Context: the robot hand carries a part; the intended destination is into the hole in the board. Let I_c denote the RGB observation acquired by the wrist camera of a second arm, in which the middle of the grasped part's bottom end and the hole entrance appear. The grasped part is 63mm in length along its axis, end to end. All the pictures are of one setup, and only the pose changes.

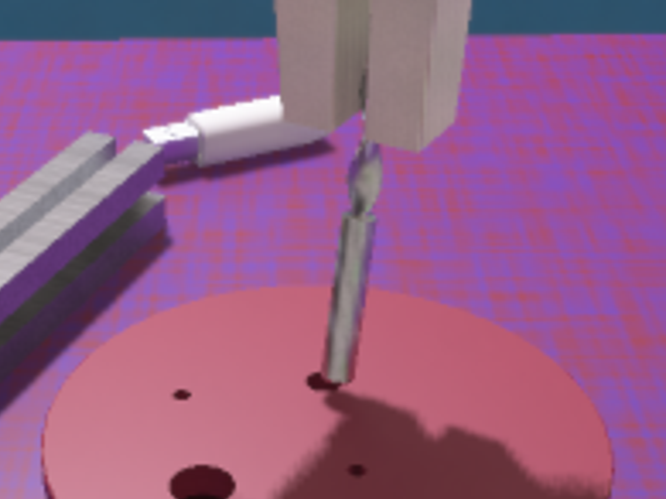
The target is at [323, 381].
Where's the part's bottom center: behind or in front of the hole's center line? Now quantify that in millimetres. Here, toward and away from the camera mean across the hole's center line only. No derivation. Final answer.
3.6 mm in front
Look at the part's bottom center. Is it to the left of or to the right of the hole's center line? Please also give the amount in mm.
2.2 mm right
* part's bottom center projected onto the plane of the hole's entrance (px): [336, 394]
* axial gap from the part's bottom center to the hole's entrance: 3.0 mm

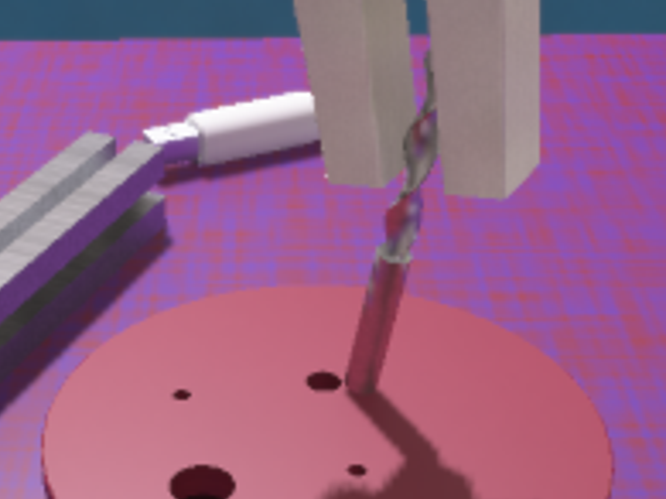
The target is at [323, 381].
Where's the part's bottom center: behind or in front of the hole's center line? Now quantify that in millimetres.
1.6 mm in front
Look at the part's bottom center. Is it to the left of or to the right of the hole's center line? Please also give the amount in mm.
6.1 mm right
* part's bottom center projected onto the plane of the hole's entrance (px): [359, 388]
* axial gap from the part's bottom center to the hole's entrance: 0.6 mm

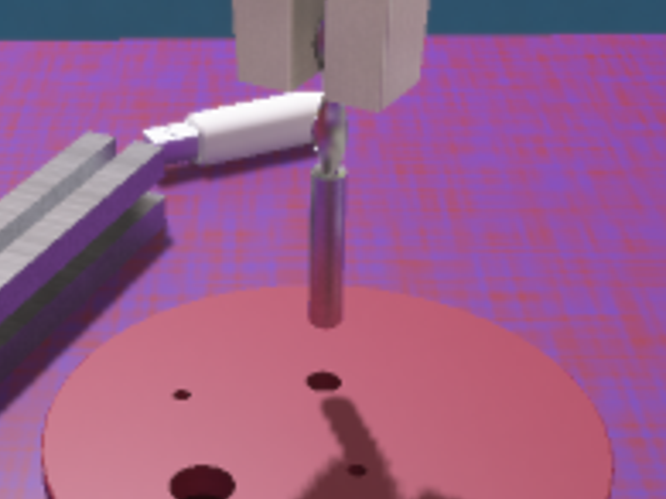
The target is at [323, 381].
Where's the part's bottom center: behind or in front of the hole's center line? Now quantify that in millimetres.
0.0 mm
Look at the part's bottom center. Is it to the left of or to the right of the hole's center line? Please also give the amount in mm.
0.0 mm
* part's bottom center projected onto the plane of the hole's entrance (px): [323, 381]
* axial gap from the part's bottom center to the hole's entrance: 11.9 mm

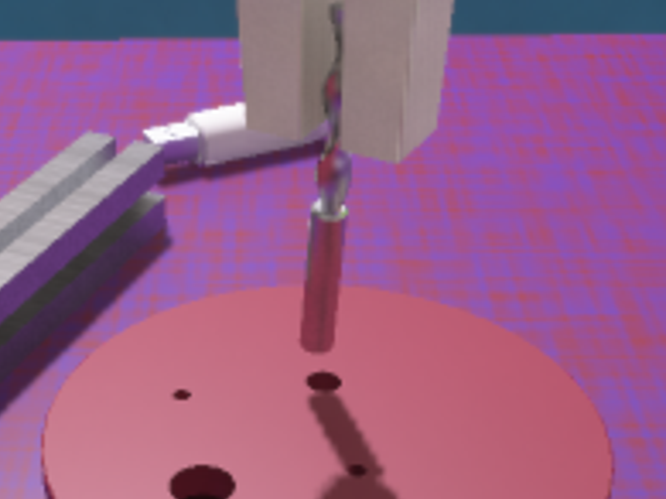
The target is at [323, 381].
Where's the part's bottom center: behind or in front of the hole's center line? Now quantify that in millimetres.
0.8 mm in front
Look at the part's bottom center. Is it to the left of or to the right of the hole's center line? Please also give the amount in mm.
1.4 mm left
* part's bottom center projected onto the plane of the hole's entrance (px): [315, 384]
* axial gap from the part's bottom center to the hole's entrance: 7.8 mm

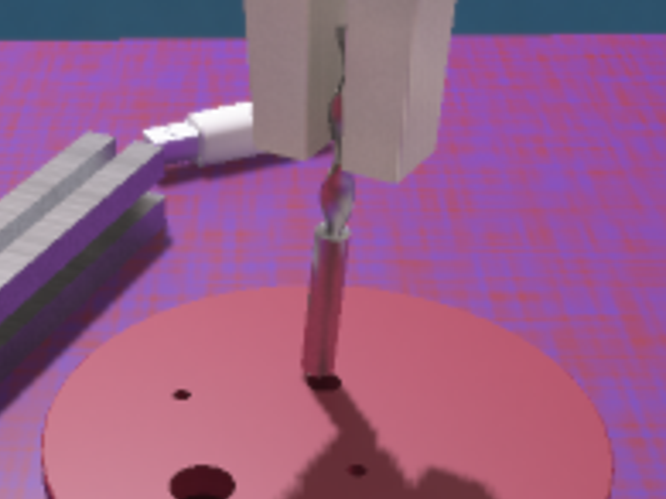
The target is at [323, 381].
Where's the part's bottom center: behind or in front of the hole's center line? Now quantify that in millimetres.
2.0 mm behind
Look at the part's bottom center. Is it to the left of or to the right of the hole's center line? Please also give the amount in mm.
1.1 mm left
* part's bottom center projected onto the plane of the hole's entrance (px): [317, 374]
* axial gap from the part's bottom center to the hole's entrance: 1.1 mm

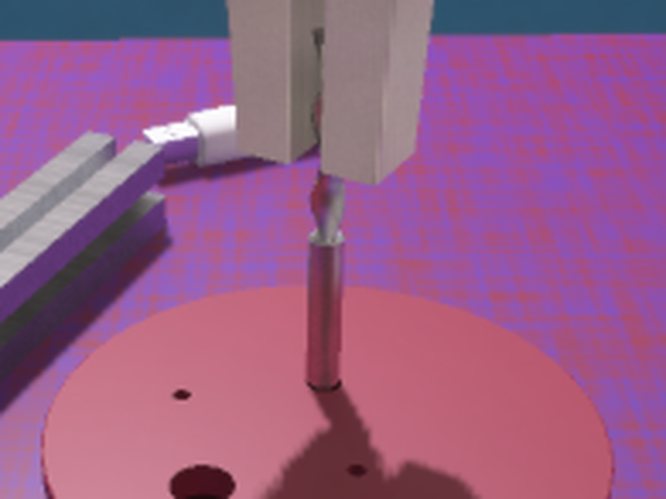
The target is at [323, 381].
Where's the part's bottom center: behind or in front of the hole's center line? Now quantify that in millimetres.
0.1 mm behind
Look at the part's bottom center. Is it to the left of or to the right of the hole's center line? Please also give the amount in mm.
0.1 mm left
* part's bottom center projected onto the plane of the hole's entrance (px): [322, 381]
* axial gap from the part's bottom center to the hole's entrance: 0.2 mm

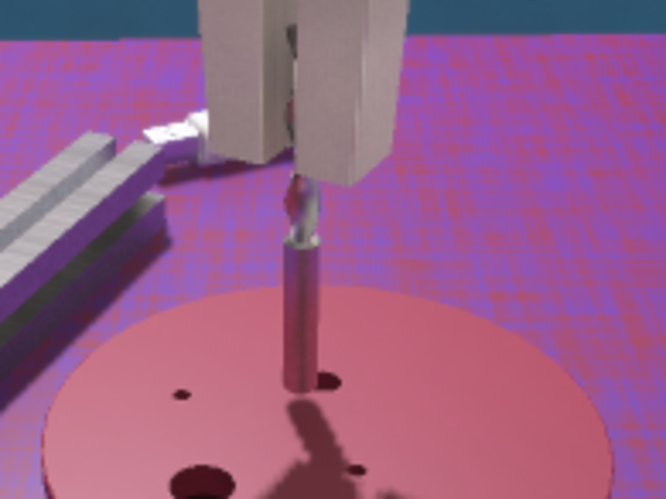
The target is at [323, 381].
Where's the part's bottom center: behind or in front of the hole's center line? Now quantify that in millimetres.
5.9 mm in front
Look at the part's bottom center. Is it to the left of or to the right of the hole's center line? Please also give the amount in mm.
3.9 mm left
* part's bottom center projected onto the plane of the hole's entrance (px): [299, 401]
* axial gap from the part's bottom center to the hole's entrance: 2.9 mm

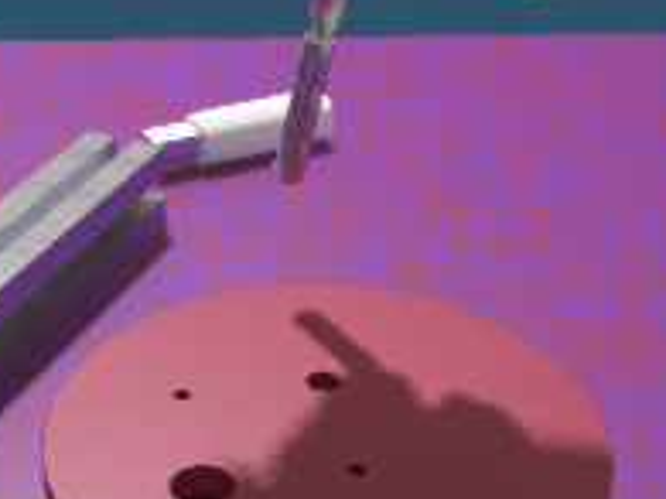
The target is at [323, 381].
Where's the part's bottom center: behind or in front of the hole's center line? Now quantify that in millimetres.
31.7 mm behind
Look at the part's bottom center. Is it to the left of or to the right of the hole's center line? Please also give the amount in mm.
6.8 mm left
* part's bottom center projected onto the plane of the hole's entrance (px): [286, 284]
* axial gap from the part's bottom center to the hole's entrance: 22.1 mm
